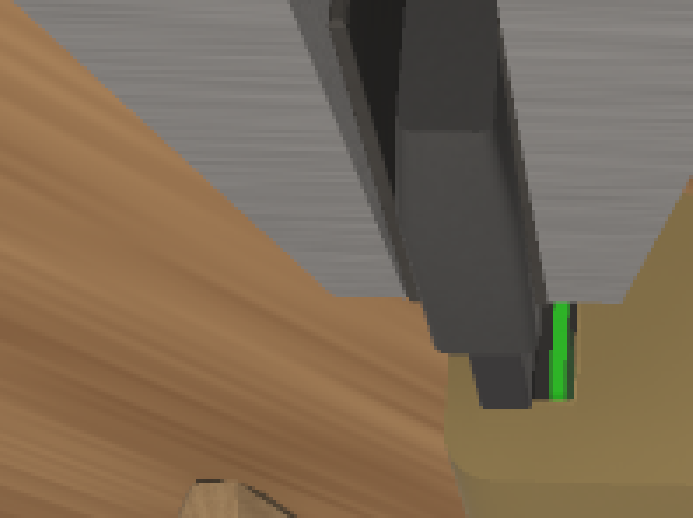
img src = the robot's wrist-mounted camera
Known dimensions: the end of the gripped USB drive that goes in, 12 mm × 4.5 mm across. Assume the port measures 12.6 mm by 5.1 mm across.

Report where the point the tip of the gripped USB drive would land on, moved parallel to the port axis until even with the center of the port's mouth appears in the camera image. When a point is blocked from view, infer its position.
(512, 372)
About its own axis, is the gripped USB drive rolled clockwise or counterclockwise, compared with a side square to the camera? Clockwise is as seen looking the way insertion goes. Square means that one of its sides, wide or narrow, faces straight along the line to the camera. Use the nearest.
clockwise
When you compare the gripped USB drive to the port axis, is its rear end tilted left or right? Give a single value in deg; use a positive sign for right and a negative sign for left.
0
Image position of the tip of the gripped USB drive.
(509, 351)
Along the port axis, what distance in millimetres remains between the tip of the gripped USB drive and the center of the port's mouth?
3 mm
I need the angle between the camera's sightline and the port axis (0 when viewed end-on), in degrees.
35°
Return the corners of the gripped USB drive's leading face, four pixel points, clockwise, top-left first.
(487, 293), (536, 294), (531, 411), (480, 410)
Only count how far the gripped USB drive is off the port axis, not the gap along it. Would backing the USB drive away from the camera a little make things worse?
No
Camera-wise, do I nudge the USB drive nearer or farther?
farther
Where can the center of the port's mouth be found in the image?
(549, 341)
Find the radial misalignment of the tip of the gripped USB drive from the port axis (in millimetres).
5 mm
